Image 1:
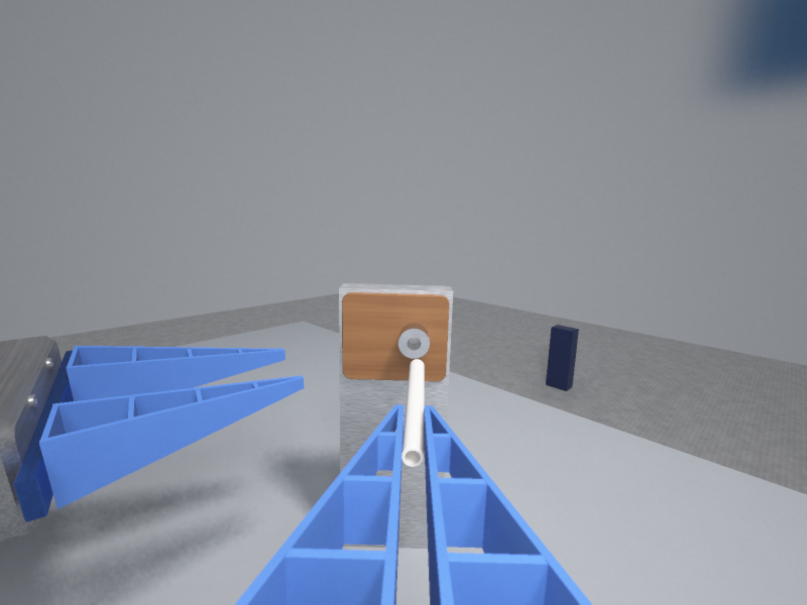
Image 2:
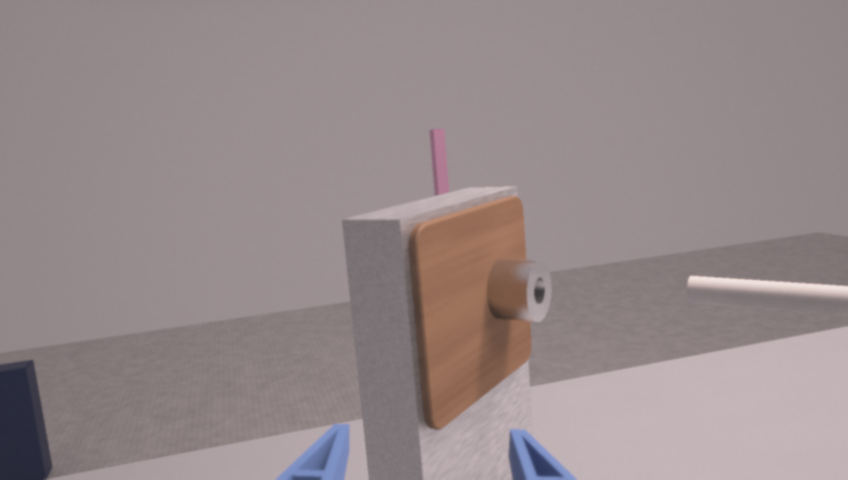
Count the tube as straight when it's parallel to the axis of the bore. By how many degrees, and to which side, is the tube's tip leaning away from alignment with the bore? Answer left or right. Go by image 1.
2 degrees, right
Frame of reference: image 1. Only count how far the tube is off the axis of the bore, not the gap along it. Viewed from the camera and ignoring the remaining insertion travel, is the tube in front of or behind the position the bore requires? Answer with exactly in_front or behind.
in_front
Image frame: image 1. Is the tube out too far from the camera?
No
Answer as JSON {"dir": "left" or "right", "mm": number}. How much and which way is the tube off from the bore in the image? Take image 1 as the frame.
{"dir": "right", "mm": 1}
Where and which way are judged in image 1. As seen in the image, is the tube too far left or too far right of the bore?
Too far right
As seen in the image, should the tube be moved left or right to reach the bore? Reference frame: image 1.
Left
